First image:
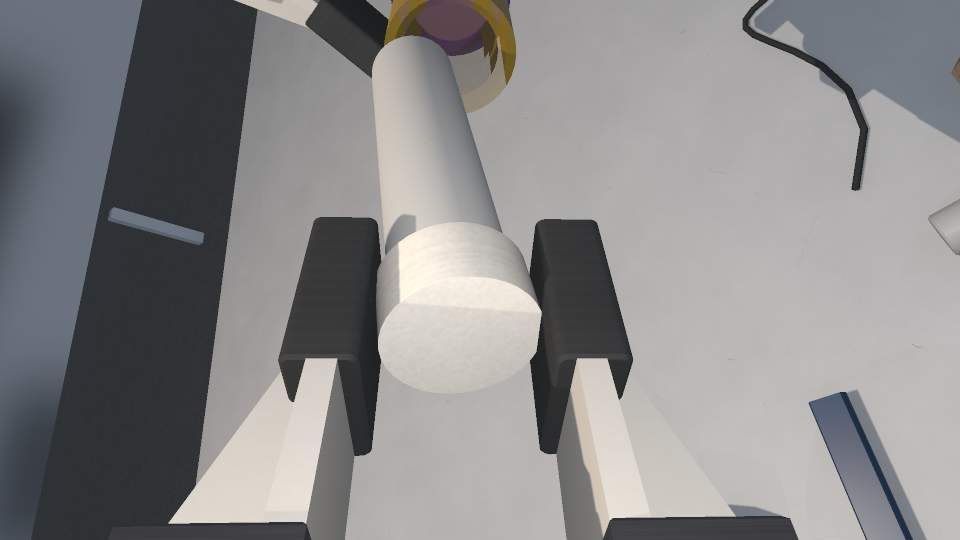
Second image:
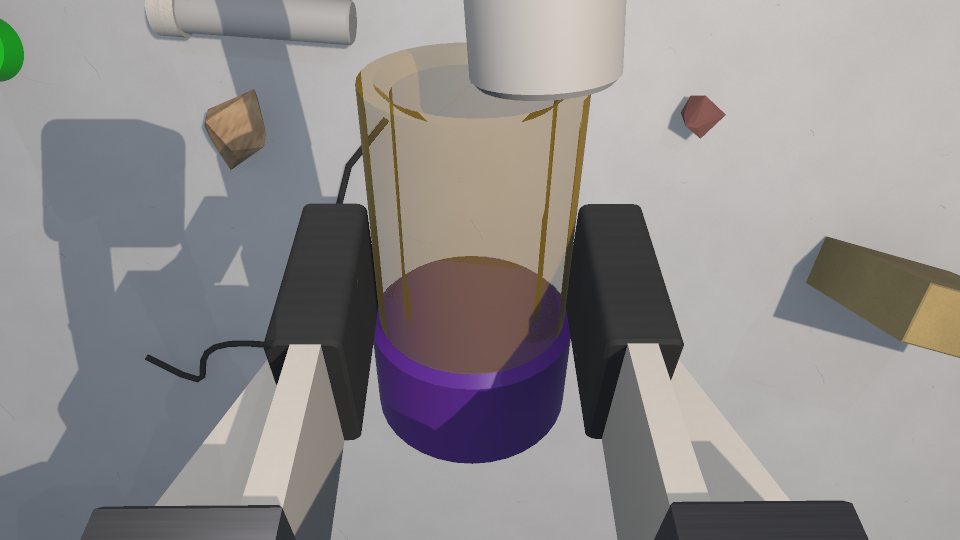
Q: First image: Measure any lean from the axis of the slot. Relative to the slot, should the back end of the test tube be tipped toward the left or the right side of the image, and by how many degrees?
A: Toward the left side, 7 degrees
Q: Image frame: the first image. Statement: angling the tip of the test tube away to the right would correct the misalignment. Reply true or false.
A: true
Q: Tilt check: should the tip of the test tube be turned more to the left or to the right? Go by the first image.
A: right
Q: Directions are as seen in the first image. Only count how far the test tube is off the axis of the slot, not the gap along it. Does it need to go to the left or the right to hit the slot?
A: right
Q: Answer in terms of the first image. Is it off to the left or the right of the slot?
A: left
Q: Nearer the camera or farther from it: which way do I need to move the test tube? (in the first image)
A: Nearer the camera.
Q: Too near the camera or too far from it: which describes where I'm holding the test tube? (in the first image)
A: Too far from it.
